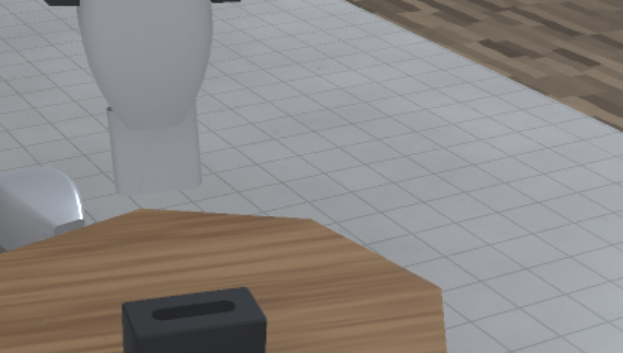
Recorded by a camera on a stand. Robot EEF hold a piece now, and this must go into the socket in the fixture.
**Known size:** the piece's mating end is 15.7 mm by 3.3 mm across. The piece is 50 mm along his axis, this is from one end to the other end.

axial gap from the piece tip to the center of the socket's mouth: 26 mm
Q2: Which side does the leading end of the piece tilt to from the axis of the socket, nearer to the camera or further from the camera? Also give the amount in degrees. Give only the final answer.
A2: 4 deg nearer
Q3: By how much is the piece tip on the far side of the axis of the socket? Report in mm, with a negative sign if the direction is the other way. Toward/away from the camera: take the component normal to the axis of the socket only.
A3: -2
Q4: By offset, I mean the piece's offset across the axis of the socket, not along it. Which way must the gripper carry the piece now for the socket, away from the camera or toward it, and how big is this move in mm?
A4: Away from the camera, 2 mm.
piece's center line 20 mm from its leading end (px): (149, 79)
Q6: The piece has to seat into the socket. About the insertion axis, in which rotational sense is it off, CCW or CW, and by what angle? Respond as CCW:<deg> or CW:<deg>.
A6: CW:7
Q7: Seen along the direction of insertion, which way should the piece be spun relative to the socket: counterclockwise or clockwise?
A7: It should be spun counterclockwise.
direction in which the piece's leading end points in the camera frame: [0.07, 0.87, 0.49]
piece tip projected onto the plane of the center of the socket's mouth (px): (161, 315)
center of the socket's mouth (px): (193, 310)
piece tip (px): (159, 189)
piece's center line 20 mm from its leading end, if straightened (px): (157, 82)
